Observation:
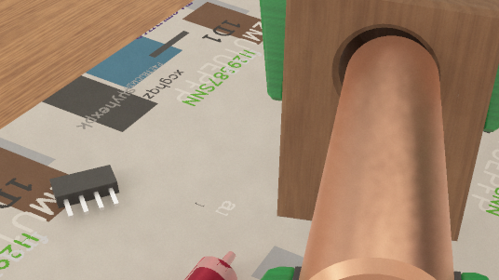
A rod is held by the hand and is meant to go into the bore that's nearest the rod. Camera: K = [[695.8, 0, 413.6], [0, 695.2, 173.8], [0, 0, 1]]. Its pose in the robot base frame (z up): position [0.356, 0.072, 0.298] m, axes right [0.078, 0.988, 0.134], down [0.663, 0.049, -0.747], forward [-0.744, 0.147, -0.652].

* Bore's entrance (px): x=386, y=75
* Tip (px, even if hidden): x=392, y=78
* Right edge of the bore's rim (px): x=433, y=83
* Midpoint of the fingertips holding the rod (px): x=378, y=276
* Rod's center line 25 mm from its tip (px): x=390, y=111
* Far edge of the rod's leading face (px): x=386, y=114
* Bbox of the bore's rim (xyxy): [337, 29, 434, 118]
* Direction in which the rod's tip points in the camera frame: [0.00, -0.51, 0.86]
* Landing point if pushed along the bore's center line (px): x=393, y=72
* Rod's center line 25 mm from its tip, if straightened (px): x=386, y=115

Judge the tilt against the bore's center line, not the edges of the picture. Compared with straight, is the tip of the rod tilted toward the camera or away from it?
The tip is tilted 4° away from the camera.

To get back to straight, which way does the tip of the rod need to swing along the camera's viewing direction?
Toward the camera

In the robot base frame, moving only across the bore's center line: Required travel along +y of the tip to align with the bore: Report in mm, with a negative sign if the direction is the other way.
-2.3

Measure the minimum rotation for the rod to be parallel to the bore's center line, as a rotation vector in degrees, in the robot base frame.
[1, 3, -2]

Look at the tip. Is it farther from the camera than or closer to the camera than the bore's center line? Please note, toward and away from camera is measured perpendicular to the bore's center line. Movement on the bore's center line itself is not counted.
Closer

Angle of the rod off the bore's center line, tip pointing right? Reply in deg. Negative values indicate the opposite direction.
-2

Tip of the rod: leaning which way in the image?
Left

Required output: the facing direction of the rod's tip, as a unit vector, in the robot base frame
[-0.98, 0.10, -0.18]
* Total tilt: 4°
